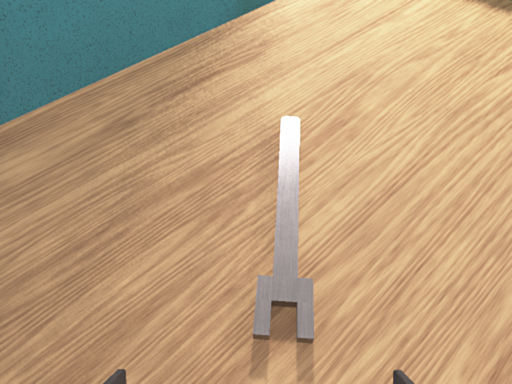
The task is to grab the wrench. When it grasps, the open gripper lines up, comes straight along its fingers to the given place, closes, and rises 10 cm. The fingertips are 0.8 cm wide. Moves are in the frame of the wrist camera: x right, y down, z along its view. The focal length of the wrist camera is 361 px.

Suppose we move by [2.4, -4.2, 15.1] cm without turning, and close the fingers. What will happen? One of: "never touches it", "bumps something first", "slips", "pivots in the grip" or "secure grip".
secure grip
